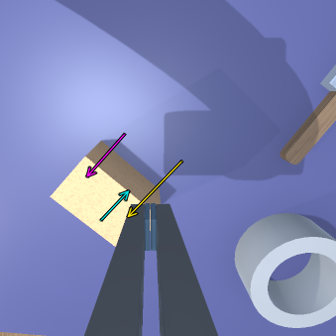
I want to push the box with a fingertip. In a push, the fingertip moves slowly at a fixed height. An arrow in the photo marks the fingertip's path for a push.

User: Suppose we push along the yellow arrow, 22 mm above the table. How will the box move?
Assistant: It slides, and turns clockwise by about 50° (seen from above).
